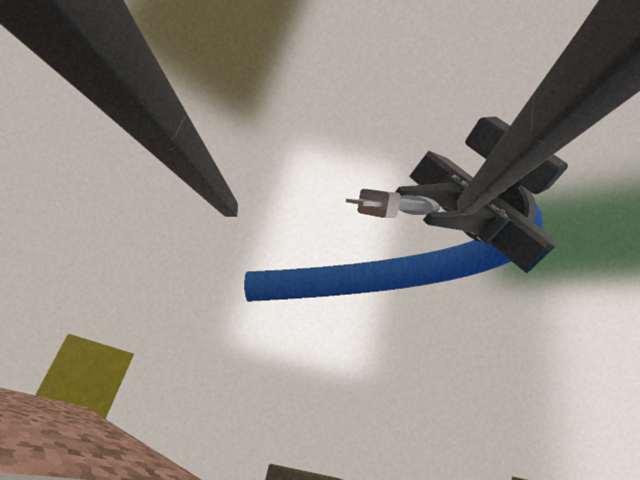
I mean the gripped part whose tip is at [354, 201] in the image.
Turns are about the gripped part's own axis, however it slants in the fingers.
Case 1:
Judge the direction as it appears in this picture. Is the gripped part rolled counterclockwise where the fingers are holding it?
yes
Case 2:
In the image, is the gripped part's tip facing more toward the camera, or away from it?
toward
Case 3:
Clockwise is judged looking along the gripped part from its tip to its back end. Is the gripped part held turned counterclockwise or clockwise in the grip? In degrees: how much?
counterclockwise, 29.9°
